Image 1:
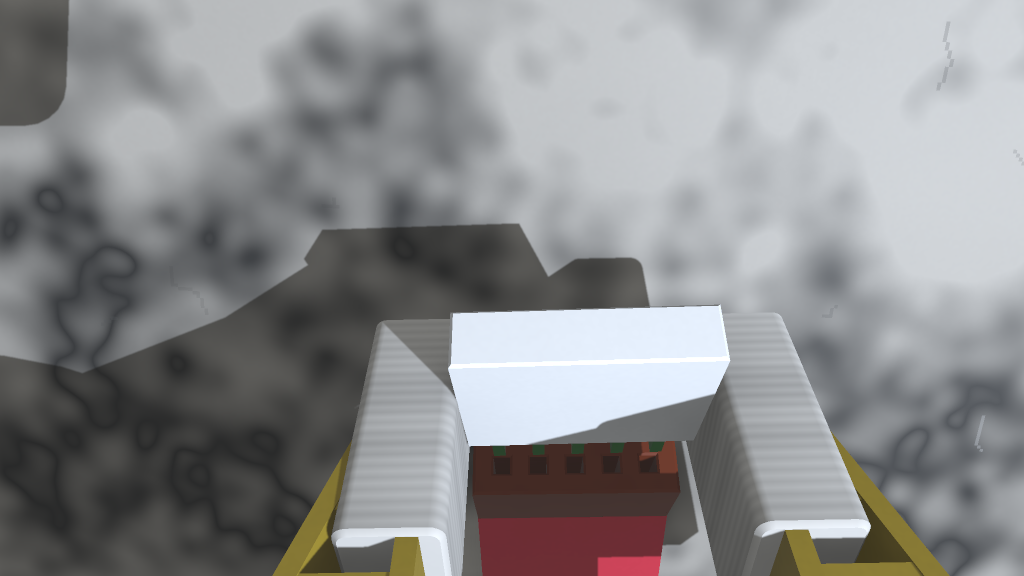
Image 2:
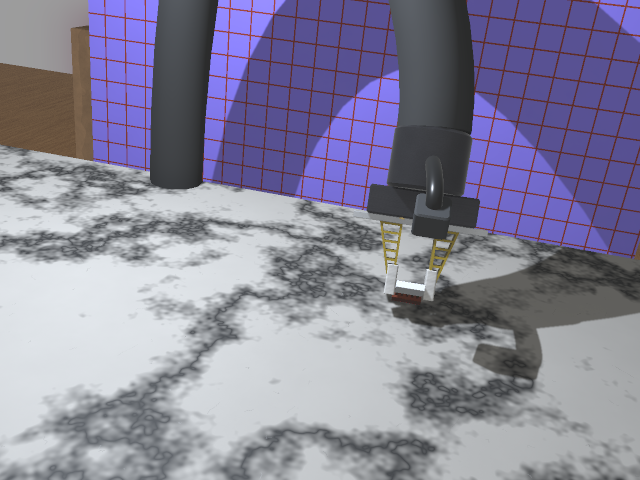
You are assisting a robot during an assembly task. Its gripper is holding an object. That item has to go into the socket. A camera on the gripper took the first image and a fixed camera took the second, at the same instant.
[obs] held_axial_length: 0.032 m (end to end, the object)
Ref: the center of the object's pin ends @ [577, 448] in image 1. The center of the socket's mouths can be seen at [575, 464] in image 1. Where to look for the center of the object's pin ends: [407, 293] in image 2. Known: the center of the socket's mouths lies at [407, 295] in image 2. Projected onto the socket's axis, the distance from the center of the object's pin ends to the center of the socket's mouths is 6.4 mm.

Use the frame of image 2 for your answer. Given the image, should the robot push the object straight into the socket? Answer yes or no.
Yes. It's lined up and straight, so push it straight in.
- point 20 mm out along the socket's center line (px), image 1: [582, 410]
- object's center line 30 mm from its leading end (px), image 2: [410, 286]
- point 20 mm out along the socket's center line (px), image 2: [408, 290]
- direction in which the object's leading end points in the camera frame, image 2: [0.03, 0.31, 0.95]
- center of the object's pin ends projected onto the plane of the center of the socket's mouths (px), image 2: [407, 295]
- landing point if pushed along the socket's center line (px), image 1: [575, 463]

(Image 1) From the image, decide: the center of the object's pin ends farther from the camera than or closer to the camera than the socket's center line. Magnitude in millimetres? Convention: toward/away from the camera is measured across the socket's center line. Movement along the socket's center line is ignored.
0 mm
